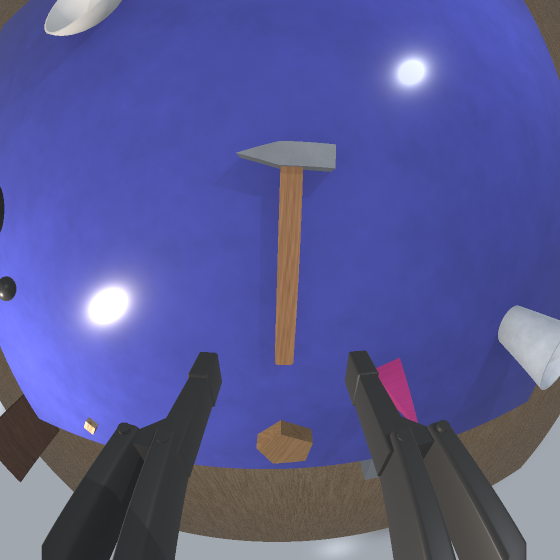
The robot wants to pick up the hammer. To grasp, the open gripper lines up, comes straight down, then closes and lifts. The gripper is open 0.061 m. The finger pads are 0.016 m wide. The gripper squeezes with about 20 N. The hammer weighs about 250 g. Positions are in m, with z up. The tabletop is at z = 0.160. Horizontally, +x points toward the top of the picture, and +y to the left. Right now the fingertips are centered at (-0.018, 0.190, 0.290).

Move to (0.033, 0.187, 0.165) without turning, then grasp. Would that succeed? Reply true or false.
true

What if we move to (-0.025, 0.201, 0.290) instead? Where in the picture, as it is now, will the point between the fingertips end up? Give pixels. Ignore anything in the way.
(261, 380)

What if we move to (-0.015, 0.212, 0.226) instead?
(251, 309)
